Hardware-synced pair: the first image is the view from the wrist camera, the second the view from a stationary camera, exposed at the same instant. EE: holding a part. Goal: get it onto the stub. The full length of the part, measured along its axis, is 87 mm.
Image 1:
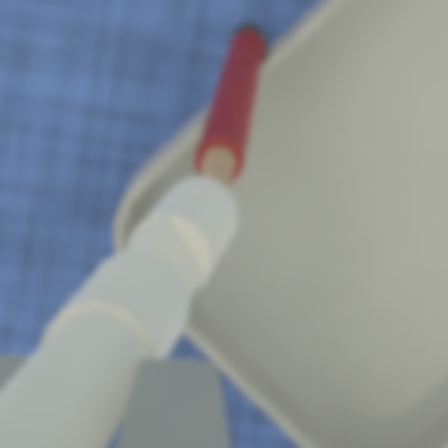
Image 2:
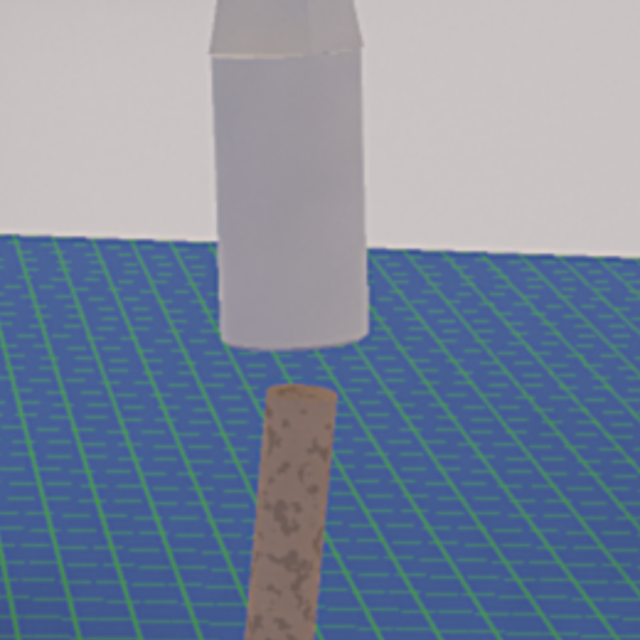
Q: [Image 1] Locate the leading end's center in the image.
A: [200, 213]

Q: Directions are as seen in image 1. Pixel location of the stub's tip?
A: [206, 211]

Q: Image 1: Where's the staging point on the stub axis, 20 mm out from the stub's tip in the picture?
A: [193, 265]

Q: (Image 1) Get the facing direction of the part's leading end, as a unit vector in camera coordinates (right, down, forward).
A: [0.10, -0.07, 0.99]

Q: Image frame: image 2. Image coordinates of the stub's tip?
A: [302, 392]

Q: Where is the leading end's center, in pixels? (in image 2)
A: [294, 338]

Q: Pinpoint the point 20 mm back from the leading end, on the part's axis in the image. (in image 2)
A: [286, 67]

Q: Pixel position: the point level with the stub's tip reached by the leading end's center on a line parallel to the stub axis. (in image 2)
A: [290, 389]

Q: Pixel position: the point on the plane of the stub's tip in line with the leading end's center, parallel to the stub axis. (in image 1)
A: [202, 204]

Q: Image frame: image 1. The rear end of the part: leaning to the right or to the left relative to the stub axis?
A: Left

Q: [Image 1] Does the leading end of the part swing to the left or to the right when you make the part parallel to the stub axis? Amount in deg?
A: Left, 6.6°

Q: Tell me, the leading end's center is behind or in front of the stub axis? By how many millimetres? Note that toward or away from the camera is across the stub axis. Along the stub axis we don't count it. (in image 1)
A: In front, 0.9 mm

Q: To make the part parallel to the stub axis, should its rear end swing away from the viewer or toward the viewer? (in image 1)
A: Away

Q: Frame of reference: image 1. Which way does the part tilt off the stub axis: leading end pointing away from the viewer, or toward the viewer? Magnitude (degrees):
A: Away, 3.7°

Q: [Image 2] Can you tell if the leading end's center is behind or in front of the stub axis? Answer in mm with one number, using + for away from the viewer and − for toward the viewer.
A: 0.8
